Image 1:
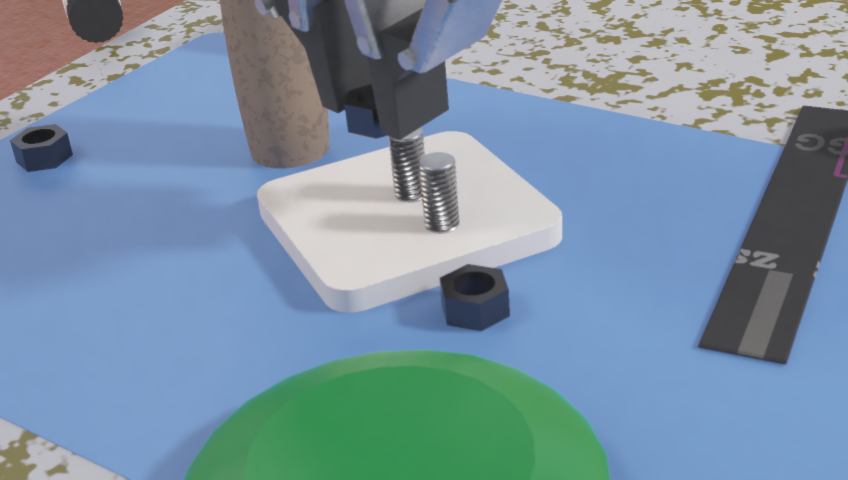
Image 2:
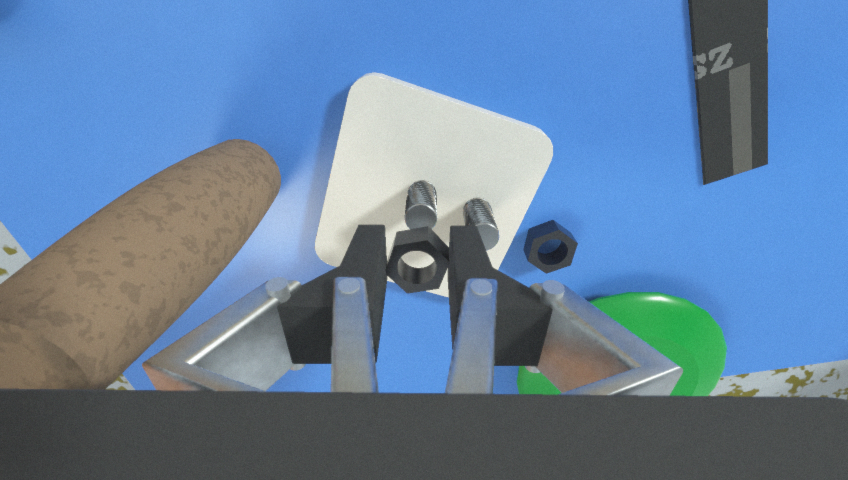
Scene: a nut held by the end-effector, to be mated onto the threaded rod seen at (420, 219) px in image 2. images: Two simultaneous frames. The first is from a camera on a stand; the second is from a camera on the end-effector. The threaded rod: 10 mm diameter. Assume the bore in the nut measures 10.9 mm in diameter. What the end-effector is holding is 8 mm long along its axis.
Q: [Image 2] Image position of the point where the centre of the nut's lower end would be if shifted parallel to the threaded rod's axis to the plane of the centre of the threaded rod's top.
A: (418, 243)
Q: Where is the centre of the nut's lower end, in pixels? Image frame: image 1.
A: (379, 124)
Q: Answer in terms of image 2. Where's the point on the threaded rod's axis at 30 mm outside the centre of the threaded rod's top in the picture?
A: (418, 275)
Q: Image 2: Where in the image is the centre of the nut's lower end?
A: (418, 252)
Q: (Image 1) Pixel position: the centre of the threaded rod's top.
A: (405, 131)
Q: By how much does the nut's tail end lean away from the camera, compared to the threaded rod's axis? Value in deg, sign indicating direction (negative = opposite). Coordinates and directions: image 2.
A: 0
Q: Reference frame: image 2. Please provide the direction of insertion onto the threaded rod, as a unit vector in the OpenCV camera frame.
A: [0.01, -0.48, 0.88]
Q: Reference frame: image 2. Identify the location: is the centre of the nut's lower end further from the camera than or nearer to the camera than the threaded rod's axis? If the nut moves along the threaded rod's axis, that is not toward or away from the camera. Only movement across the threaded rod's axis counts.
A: further
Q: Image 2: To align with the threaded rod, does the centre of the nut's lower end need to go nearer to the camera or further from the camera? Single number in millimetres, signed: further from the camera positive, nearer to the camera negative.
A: -8.3
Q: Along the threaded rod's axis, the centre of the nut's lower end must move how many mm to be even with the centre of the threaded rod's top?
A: 5.3 mm
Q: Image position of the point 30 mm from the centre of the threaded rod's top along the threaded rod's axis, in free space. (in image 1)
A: (395, 29)
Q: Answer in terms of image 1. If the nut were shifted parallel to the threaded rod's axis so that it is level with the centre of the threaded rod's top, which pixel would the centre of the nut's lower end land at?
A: (381, 141)
